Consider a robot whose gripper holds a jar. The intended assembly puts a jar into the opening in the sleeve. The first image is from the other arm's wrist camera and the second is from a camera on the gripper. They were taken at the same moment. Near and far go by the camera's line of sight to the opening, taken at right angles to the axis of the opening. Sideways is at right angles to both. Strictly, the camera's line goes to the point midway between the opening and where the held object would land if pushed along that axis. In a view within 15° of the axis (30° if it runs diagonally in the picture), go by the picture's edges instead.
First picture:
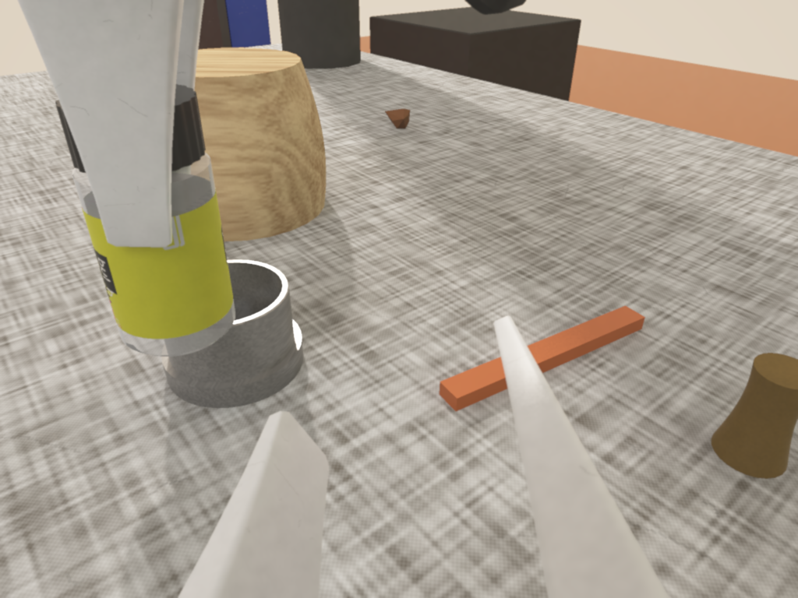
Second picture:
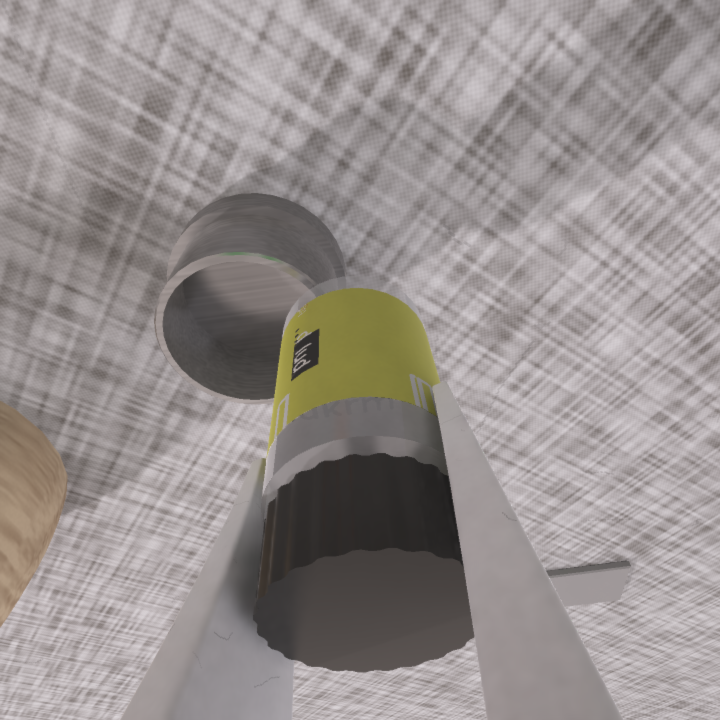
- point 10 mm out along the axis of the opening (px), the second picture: (241, 368)
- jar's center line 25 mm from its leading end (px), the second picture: (359, 420)
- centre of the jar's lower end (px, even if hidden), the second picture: (353, 333)
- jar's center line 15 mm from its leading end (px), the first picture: (168, 276)
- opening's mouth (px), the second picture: (248, 337)
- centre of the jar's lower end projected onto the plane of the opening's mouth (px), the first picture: (181, 332)
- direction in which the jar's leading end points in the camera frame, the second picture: [-0.05, -0.59, 0.80]

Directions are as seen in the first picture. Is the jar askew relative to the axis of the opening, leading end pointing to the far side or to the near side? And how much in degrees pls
0°
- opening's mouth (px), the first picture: (223, 290)
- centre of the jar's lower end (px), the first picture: (180, 327)
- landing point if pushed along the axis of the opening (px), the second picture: (353, 329)
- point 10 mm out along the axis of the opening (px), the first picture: (217, 259)

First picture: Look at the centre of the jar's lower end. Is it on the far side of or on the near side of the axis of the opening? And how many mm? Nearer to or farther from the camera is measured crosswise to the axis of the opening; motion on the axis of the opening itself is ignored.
16.7 mm to the near side

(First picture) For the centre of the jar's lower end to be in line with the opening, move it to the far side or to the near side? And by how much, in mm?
16.7 mm to the far side

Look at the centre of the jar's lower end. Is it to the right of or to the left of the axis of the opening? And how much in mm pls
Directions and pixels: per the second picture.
20.5 mm right

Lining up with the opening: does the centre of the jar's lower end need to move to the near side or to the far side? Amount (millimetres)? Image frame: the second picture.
3.8 mm to the far side

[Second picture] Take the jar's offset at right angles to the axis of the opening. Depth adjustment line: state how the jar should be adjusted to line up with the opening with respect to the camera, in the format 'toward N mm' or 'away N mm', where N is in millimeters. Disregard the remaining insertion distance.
away 3.8 mm
